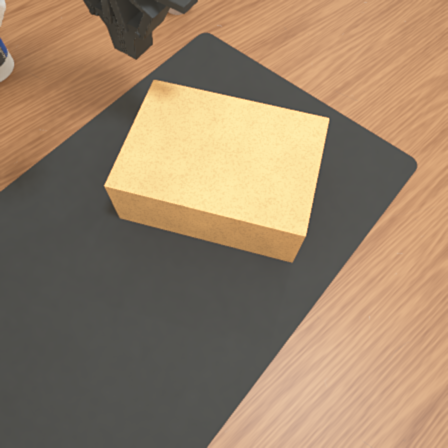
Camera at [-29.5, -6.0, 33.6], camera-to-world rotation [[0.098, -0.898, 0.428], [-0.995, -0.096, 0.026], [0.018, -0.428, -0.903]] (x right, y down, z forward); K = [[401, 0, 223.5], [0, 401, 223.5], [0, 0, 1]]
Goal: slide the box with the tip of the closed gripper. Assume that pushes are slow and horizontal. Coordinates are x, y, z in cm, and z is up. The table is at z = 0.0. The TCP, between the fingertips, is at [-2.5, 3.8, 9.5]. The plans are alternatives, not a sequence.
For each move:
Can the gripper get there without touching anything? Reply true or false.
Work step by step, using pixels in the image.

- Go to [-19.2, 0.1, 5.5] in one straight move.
Path of the gripper's tip: [133, 46] to [148, 253]
Height above the table: 9.5 cm to 5.5 cm
Nothing is in the way.
Answer: true

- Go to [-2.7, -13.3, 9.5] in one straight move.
Path of the gripper's tip: [133, 46] to [338, 65]
Height above the table: 9.5 cm to 9.5 cm
Nothing is in the way.
Answer: true

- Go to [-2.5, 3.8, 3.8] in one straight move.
Path of the gripper's tip: [133, 46] to [144, 95]
Height above the table: 9.5 cm to 3.8 cm
After 3.8 cm, a finger hits the box at [153, 80].
Answer: false

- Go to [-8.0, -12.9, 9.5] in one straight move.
Path of the gripper's tip: [133, 46] to [334, 115]
Height above the table: 9.5 cm to 9.5 cm
Nothing is in the way.
Answer: true
